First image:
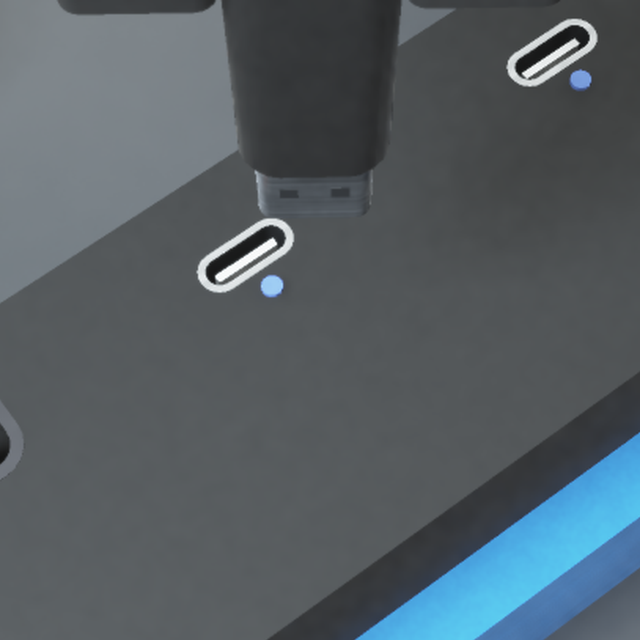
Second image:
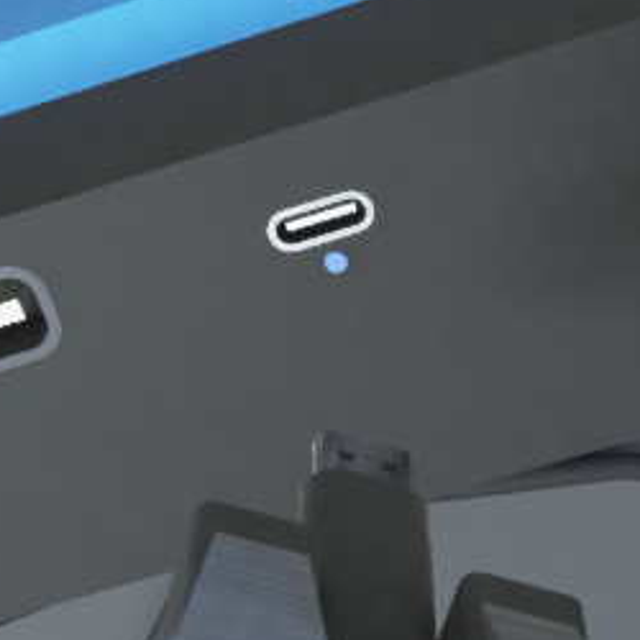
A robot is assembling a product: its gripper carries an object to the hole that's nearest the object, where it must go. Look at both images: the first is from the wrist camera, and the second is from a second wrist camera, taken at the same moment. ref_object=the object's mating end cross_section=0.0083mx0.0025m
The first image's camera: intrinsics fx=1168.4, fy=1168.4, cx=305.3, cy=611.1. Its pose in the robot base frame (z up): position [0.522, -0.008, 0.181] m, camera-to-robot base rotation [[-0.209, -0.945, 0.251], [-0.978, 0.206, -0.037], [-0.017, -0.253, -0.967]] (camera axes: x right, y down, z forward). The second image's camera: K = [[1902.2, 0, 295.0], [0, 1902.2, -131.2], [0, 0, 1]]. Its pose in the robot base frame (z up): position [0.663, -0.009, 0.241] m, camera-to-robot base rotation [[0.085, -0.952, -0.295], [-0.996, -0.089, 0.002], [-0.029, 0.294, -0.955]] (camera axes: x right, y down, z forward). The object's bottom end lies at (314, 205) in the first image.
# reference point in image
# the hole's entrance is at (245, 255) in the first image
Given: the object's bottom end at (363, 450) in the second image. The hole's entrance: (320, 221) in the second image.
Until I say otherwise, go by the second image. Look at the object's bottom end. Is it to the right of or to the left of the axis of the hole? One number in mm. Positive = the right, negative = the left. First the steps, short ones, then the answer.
Tip at (363, 450), hole at (320, 221)
Gap along the axis ≈ 20.6 mm
Pushed straight in, it lands at (362, 320)
Its miss has a component of 42.3 px to the right
Scale that way ≈ 10.91 px/mm
Offset = 42.3 / 10.91 = 3.9 mm
Answer: 3.9
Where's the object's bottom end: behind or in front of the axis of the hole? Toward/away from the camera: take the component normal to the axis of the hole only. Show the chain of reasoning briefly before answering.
The second image: tip at (363, 450), hole at (320, 221)
The first image: tip at (314, 205), hole at (245, 255)
Let g be the gap along the axis, d the offset away from the second image's camera, and s the offset to the right in the second image
s ≈ 3.9 mm
In the second image it looks 18.4 mm out along the axis: 0.46 g + 0.89 d - 0.02 s = 18.4
In the first image it looks 3.0 mm out along the axis: 0.53 g - 0.84 d + 0.14 s = 3.0
Solving: g = 20.6 mm, d = 10.1 mm
Answer: behind
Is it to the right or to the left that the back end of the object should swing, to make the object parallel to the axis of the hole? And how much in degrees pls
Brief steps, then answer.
Tip at (363, 450)
20 mm back along its center line: (364, 613)
If it were straight, that would be at (364, 613)
The difference has a component of 0.0 px to the left
At about 13.88 px/mm, that's 0.0 / 13.88 = 0.0 mm
Its back end leans asin(0.0 / 20) = 0° that way
Answer: 0°
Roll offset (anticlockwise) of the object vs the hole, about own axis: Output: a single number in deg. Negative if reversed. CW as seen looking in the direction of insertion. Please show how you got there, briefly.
Across its tip, its midline runs from (315, 437) to (410, 463)
Matched to the hole, that would run from (316, 464) to (410, 437)
So it's rolled about 36° clockwise
Answer: -36
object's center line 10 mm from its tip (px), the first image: (313, 115)
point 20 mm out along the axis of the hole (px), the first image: (228, 112)
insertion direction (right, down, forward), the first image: [0.02, 0.25, 0.97]
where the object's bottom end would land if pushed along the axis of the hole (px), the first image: (317, 338)
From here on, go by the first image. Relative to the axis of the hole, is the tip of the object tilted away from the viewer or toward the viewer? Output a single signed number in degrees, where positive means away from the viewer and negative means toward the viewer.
0
